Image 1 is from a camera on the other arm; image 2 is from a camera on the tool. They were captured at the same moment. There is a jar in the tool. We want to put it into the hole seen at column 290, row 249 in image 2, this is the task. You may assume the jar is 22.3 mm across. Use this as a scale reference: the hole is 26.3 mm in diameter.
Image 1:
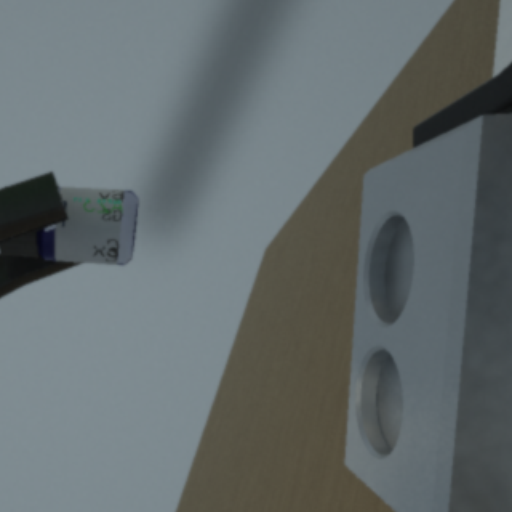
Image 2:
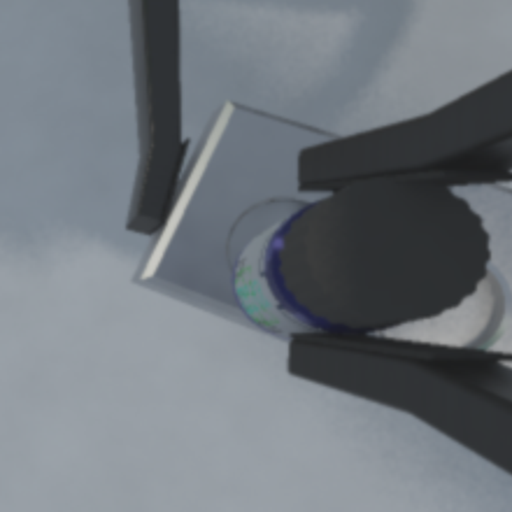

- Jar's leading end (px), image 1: [134, 228]
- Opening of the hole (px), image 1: [386, 269]
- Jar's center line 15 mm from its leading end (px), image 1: [85, 225]
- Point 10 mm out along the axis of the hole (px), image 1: [340, 269]
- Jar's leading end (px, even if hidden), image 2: [298, 283]
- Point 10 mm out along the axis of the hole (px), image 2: [306, 246]
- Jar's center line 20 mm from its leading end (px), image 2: [339, 268]
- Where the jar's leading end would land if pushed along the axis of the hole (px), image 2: [205, 293]
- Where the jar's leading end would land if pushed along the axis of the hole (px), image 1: [361, 224]

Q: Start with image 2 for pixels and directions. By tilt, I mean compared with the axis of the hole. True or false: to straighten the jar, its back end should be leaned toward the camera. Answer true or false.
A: false

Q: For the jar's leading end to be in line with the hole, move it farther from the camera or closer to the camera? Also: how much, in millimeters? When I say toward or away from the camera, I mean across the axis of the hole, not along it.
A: 20.7 mm farther

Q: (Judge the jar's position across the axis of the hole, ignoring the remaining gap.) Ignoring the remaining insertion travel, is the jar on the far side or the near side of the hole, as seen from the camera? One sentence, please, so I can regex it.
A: It is on the near side.

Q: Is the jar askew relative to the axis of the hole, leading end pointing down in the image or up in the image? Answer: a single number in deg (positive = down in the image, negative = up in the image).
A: 5

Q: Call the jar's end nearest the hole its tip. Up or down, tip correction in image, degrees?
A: Up 5°

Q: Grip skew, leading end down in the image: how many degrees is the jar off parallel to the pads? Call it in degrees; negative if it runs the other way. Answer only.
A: 9

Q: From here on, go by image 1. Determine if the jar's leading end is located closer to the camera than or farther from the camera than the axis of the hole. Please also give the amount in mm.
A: 18.6 mm farther
